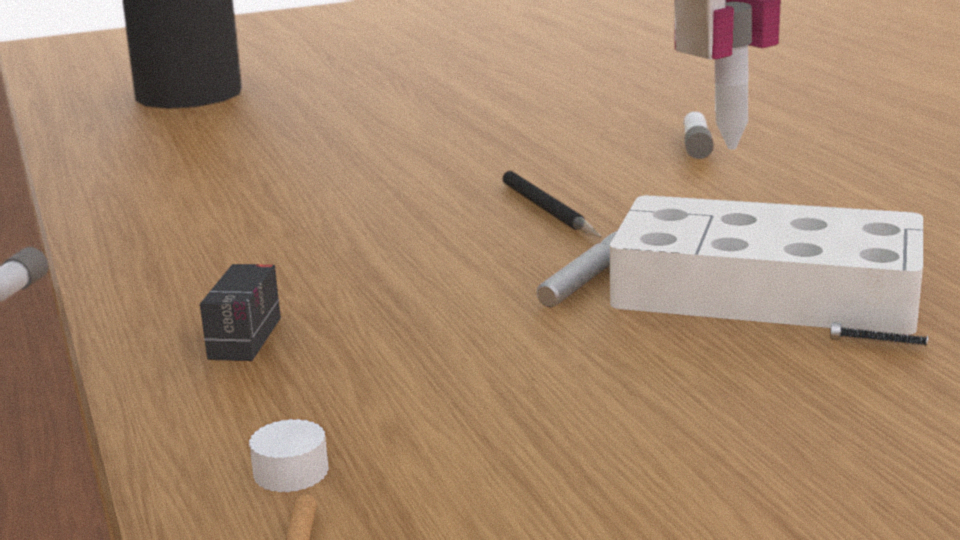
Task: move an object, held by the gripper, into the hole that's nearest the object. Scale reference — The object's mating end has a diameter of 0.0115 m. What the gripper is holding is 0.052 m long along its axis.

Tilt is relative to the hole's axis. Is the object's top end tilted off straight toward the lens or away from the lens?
Toward the lens, 3.2 degrees.
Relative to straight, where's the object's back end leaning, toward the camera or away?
It's leaning toward the camera.
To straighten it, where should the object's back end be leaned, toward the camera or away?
It should be leaned away from the camera.
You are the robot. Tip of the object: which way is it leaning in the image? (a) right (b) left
a
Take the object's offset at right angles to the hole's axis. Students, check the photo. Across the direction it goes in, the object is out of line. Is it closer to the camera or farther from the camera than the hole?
Farther
